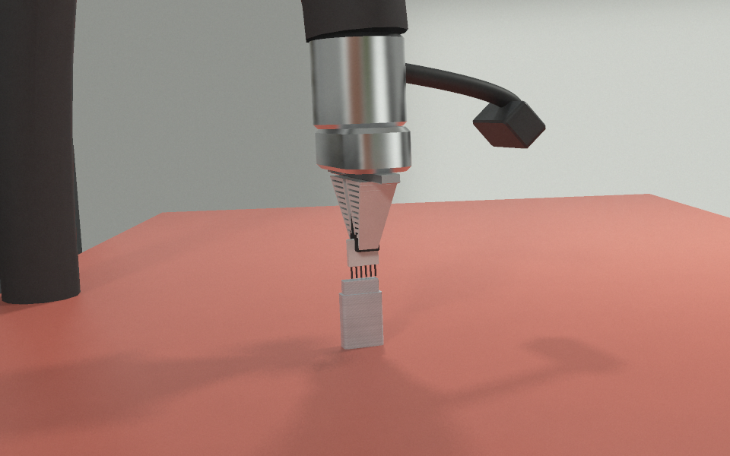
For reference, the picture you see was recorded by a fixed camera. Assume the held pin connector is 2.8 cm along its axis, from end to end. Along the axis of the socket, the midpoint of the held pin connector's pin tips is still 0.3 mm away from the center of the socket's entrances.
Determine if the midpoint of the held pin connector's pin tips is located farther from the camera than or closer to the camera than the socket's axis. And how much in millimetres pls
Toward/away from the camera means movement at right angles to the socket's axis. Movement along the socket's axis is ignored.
Unclear from this view: probably between 1.0 mm closer and 15.0 mm farther. I'd look again from closer, or from another side.
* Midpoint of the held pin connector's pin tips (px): (363, 277)
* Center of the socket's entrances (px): (359, 279)
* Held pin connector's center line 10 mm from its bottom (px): (363, 263)
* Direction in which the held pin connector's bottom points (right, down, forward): [0.05, 0.99, 0.14]
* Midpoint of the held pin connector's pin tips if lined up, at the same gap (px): (359, 278)
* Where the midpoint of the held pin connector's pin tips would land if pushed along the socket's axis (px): (363, 277)
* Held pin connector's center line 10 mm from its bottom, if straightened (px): (363, 263)
